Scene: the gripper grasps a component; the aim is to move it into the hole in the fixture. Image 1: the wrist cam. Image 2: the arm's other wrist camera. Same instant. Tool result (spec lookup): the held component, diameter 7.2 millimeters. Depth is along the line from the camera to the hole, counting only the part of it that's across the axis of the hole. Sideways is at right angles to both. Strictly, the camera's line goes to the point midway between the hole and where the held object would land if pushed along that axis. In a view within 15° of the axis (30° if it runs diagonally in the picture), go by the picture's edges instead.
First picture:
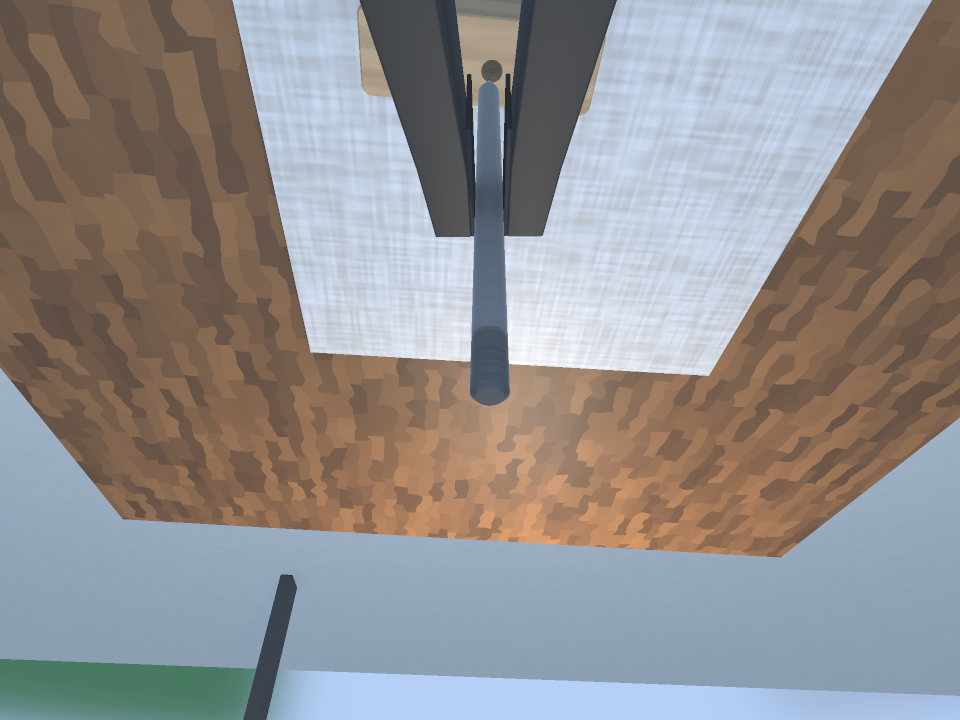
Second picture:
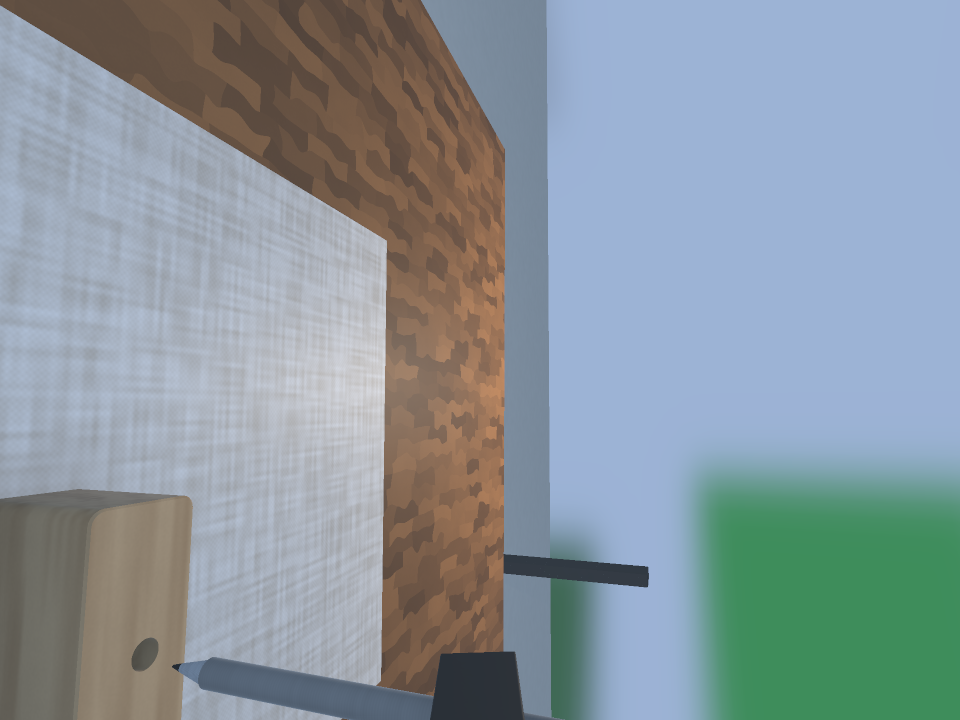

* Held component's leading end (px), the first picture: (488, 80)
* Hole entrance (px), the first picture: (491, 71)
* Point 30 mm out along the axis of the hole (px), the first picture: (492, 104)
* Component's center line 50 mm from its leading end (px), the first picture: (488, 144)
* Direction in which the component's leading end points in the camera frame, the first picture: [0.01, -0.74, 0.68]
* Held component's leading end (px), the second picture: (173, 666)
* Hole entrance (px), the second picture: (145, 654)
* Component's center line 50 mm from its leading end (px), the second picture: (341, 698)
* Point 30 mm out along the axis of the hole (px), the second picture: (236, 671)
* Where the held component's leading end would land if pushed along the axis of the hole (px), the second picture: (143, 660)
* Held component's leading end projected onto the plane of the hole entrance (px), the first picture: (488, 69)
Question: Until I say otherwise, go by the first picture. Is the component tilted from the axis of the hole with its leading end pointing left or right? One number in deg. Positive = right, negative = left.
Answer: 0
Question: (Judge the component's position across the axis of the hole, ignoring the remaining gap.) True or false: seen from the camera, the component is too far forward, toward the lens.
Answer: True
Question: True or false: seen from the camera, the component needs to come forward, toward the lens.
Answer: False
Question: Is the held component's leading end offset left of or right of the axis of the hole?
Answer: Left
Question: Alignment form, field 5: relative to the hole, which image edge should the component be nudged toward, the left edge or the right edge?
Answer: Right edge
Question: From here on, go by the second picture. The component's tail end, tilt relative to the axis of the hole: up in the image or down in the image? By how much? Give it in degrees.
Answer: 0 degrees
